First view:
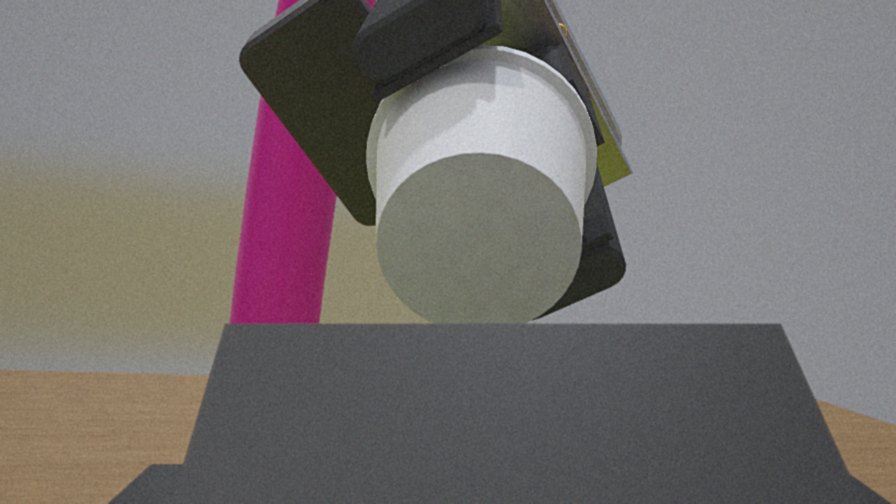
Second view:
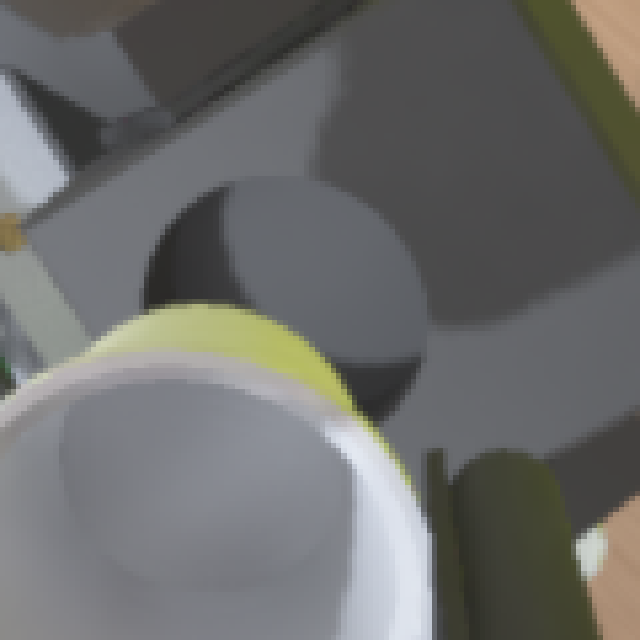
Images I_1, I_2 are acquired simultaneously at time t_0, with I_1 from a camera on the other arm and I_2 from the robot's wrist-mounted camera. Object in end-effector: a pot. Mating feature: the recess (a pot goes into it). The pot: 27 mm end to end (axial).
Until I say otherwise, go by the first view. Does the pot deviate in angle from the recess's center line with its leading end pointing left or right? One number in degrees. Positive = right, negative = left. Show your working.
Leading end at [478, 248]
20 mm back along its center line: [480, 178]
If it were straight, that would be at [473, 155]
The difference has a component of 6.0 px right
At about 7.34 px/mm, that's 6.0 / 7.34 = 0.8 mm
Its rear end leans asin(0.8 / 20) = 2° that way, so its leading end points left
Answer: -2
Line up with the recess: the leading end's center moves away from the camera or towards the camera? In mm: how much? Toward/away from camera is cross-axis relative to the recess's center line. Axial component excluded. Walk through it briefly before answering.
The first view: leading end at [478, 248], recess at [471, 451]
The second view: leading end at [204, 456], recess at [283, 317]
Let g be the gap along the axis, d the offset away from the first view's camera, and s the offset to the right in the first view
s ≈ 1.6 mm
In the first view it looks 23.0 mm out along the axis: 0.8 g - 0.6 d + 0.01 s = 23.0
In the second view it looks 12.1 mm out along the axis: 0.38 g - 0.82 d + 0.44 s = 12.1
Solving: g = 28.1 mm, d = -0.9 mm
Answer: 0.9 mm away
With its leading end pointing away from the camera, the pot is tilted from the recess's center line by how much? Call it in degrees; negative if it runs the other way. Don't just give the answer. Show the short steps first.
Leading end at [478, 248]
20 mm back along its center line: [480, 178]
If it were straight, that would be at [473, 155]
The difference has a component of 22.2 px away from the camera
At about 6.17 px/mm, that's 22.2 / 6.17 = 3.6 mm
Its rear end leans asin(3.6 / 20) = 10° that way, so its leading end points towards the camera
Answer: -10
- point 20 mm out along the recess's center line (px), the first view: [466, 301]
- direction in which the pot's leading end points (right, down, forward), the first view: [-0.05, 0.49, -0.87]
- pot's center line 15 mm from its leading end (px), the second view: [189, 528]
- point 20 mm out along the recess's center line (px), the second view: [231, 396]
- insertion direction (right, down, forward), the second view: [0.16, -0.22, 0.96]
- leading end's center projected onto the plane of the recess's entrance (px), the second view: [280, 337]
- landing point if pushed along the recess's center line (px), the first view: [487, 442]
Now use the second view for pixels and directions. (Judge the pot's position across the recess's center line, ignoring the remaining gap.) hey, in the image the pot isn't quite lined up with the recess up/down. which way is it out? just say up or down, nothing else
down
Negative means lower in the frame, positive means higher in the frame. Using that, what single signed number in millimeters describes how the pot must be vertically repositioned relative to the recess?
+2.0 mm
